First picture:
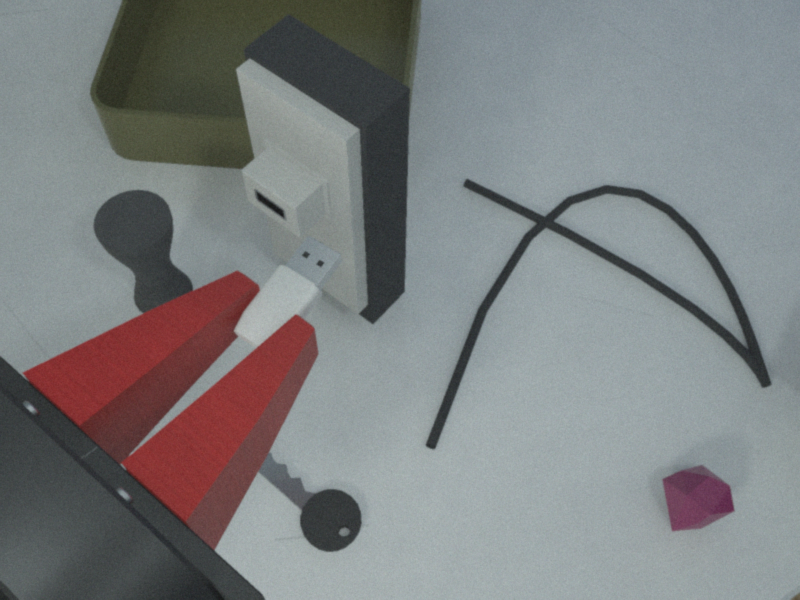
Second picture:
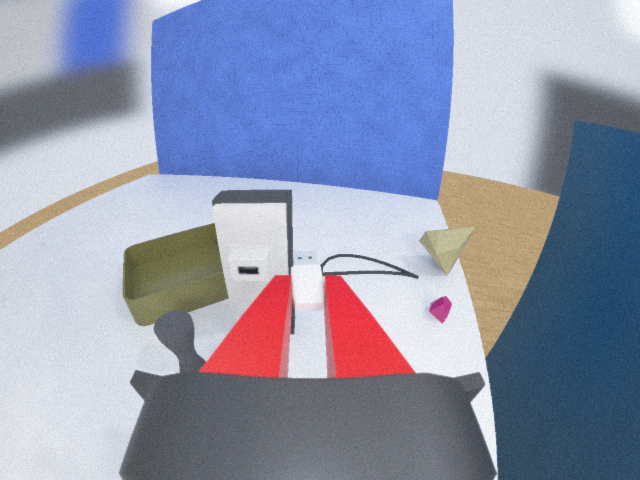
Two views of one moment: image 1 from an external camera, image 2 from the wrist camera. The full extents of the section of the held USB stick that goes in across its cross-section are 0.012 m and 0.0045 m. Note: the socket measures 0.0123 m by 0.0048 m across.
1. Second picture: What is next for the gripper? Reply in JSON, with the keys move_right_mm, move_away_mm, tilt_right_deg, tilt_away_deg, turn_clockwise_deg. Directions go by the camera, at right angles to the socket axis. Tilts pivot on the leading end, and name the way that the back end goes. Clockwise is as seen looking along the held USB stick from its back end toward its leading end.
{"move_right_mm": -29.5, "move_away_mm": 25.6, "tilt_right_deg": -7, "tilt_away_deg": -9, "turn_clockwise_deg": 0}
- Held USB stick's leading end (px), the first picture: (325, 247)
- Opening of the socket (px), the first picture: (270, 204)
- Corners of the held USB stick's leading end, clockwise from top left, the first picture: (308, 234), (341, 253), (343, 260), (311, 241)
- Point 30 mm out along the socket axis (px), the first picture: (204, 263)
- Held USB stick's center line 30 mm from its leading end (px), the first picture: (264, 327)
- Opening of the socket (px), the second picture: (248, 270)
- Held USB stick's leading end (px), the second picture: (304, 253)
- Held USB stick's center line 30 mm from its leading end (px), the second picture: (308, 297)
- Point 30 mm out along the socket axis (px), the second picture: (237, 303)
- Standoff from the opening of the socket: 9.3 mm
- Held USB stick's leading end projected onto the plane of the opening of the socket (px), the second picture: (304, 245)
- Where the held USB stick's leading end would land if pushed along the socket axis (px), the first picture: (346, 227)
